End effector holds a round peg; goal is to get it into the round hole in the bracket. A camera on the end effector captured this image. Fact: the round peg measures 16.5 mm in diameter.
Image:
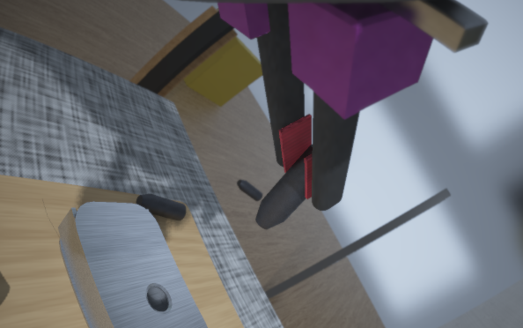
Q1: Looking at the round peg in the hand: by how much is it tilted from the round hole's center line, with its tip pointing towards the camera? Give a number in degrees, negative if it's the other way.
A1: -6
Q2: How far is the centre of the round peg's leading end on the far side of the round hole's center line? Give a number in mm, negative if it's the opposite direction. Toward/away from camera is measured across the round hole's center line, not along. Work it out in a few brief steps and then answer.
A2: Tip at [262, 223], round hole at [159, 298]
Gap along the axis ≈ 79.3 mm
Pushed straight in, it lands at [169, 286]
Its miss has a component of 15.3 px away from the camera
Scale that way ≈ 1.04 px/mm
Offset = 15.3 / 1.04 = 14.7 mm
Answer: 14.7
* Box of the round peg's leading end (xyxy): [255, 217, 268, 229]
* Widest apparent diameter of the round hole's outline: 28 px
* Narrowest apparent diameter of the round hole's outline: 19 px
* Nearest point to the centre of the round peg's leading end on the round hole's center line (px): [255, 233]
